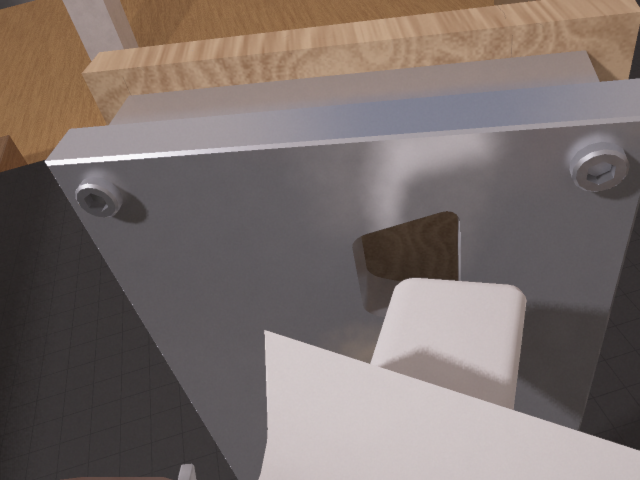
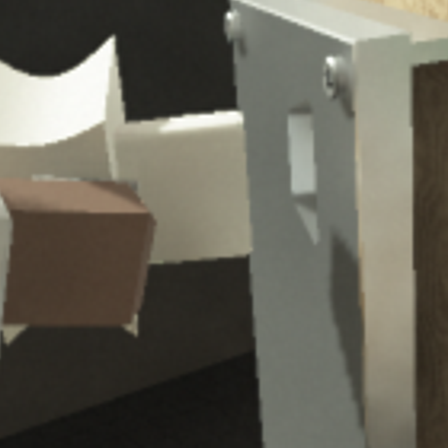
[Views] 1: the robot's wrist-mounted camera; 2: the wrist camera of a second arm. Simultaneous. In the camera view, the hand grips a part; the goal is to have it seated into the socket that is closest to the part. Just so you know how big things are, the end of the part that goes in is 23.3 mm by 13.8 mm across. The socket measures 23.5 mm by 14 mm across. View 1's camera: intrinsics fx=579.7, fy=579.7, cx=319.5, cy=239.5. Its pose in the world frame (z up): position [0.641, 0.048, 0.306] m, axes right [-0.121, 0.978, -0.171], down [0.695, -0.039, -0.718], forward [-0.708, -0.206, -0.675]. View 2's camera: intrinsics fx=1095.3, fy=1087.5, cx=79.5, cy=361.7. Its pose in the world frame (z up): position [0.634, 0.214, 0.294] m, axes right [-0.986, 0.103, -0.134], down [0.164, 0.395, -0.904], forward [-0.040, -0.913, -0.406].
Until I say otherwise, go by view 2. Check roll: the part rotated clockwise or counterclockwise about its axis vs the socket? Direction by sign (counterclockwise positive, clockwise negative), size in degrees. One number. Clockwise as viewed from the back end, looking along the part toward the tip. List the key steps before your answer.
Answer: Across its tip, its midline runs from [241, 109] to [250, 232]
Matched to the socket, that would run from [241, 103] to [250, 238]
So it's rolled about 14° clockwise
Answer: -14
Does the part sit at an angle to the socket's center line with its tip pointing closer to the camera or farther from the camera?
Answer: Closer
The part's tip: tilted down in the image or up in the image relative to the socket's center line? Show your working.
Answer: Tip at [246, 173]
10 mm back along its center line: [182, 179]
If it were straight, that would be at [183, 183]
The difference has a component of 3.8 px up in the image
At about 6.4 px/mm, that's 3.8 / 6.4 = 0.6 mm
Its back end leans asin(0.6 / 10) = 3° that way, so its tip points down in the image
Answer: Down
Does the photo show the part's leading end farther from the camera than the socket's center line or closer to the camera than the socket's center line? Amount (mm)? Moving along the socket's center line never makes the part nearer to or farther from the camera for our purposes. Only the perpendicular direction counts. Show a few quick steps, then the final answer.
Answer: View 2: tip at [246, 173], socket at [302, 165]
View 1: tip at [443, 329], socket at [408, 277]
Let g be the gap along the axis, d the offset away from view 2's camera, and s the offset downward in view 2
s ≈ -0.3 mm
In view 2 it looks 8.6 mm out along the axis: 0.97 g + 0.26 d = 8.6
In view 1 it looks 4.4 mm across the axis (right is positive): -0.94 d + 0.34 s = 4.4
Solving: g = 10.1 mm, d = -4.8 mm
Answer: 4.8 mm closer
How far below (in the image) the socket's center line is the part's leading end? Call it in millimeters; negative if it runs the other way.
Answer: -0.3
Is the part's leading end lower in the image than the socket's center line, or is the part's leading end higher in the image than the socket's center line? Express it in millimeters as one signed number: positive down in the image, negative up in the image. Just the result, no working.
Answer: -0.3
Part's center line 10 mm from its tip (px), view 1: [427, 400]
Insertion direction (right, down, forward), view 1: [0.12, -0.70, 0.71]
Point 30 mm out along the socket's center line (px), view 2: [118, 195]
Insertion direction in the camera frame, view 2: [0.99, -0.16, 0.04]
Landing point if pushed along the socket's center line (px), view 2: [309, 162]
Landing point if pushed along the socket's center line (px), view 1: [441, 268]
